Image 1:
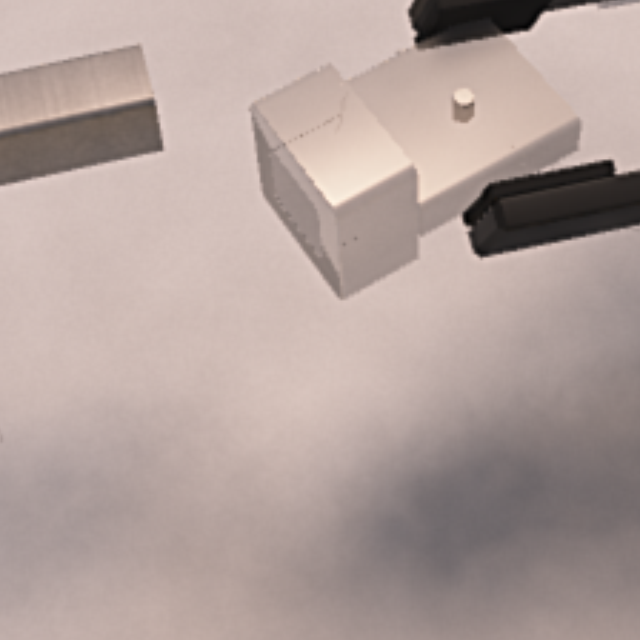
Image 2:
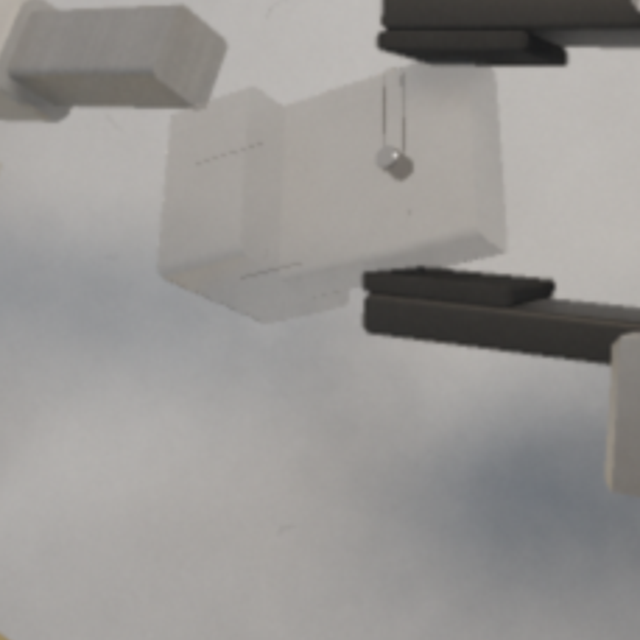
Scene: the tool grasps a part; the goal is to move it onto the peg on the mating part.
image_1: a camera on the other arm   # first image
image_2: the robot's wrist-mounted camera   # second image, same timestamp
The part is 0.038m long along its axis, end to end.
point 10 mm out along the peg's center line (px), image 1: (220, 82)
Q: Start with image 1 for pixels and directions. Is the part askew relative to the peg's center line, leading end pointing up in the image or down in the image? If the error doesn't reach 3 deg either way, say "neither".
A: down
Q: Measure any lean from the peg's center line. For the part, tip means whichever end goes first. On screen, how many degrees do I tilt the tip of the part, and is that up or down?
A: 14.8°, up
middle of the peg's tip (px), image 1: (152, 97)
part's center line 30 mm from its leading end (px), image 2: (424, 164)
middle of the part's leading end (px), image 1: (296, 204)
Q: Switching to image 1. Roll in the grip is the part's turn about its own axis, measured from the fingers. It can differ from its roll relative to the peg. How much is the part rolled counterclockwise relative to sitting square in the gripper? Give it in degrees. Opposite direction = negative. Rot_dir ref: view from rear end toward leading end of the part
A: -21.0
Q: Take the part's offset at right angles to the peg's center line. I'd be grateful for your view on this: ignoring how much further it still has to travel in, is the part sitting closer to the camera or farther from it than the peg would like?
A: closer
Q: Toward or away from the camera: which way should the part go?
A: Away from the camera
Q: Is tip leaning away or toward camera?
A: toward
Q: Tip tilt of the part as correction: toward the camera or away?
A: As correction, the tip should be tilted 9.3° away from the camera.
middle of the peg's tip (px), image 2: (192, 57)
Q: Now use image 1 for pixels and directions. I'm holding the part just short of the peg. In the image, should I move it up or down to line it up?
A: up
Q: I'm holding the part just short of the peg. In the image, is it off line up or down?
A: down
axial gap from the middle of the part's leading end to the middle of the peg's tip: 15 mm
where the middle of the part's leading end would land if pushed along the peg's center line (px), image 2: (135, 213)
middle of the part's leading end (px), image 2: (221, 221)
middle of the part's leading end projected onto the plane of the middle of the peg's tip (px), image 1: (185, 229)
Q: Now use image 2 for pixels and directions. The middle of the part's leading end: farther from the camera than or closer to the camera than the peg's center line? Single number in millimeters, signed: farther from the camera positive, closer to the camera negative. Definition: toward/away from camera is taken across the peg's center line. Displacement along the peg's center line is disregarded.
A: -10
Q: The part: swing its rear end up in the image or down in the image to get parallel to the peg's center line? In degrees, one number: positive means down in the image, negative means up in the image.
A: 16.6
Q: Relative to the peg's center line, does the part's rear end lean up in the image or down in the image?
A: up
